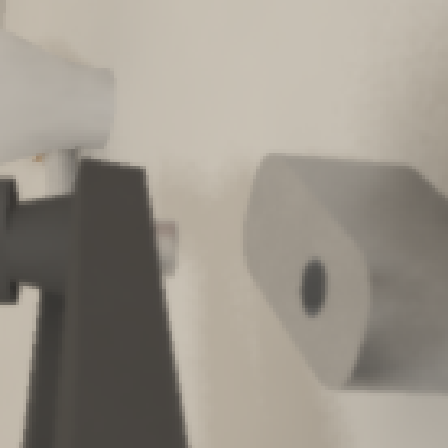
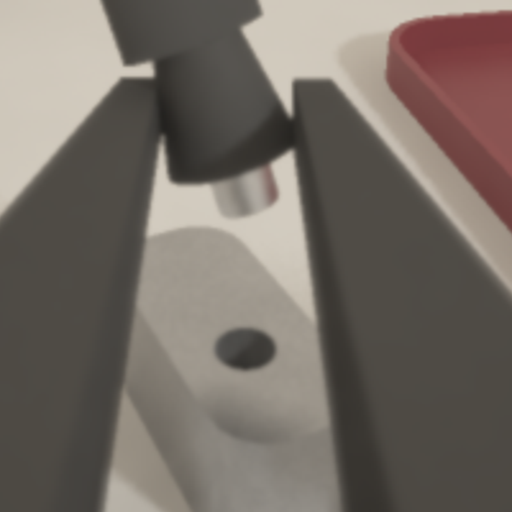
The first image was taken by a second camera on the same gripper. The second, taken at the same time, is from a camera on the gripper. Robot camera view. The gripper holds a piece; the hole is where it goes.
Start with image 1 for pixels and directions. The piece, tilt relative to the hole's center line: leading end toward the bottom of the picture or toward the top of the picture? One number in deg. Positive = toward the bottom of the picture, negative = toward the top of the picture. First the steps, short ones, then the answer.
Leading end at (175, 248)
20 mm back along its center line: (23, 242)
If it were straight, that would be at (23, 237)
The difference has a component of 4.3 px toward the bottom of the picture
At about 7.8 px/mm, that's 4.3 / 7.8 = 0.6 mm
Its back end leans asin(0.6 / 20) = 2° that way, so its leading end points toward the top of the picture
=> -2

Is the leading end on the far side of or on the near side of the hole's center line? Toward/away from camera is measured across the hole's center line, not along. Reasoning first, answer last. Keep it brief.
Image 1: leading end at (175, 248), hole at (313, 287)
Image 2: leading end at (250, 204), hole at (245, 348)
Let g be the gap along the axis, d the offset away from image 1's camera, and s the offset downward in image 1
s ≈ -3.8 mm
In image 1 it looks 17.7 mm out along the axis: 0.91 g + 0.41 d + 0.01 s = 17.7
In image 2 it looks 0.3 mm across the axis (right is positive): -0.81 d - 0.59 s = 0.3
Solving: g = 18.4 mm, d = 2.4 mm
=> far side

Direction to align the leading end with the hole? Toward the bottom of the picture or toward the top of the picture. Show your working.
Leading end at (175, 248), hole at (313, 287)
Gap along the axis ≈ 18.3 mm
Pushed straight in, it lands at (307, 258)
Its miss has a component of 29.0 px toward the top of the picture
Scale that way ≈ 7.61 px/mm
Offset = 29.0 / 7.61 = 3.8 mm
=> down

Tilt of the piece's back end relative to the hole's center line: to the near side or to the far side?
far side
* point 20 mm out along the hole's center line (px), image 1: (167, 277)
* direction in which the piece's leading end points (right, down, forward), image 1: [0.99, 0.04, -0.15]
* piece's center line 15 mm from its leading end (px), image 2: (211, 88)
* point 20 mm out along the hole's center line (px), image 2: (247, 213)
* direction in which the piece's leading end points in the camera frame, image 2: [0.30, 0.92, 0.25]
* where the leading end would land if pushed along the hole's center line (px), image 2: (248, 324)

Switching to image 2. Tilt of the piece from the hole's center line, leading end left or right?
right
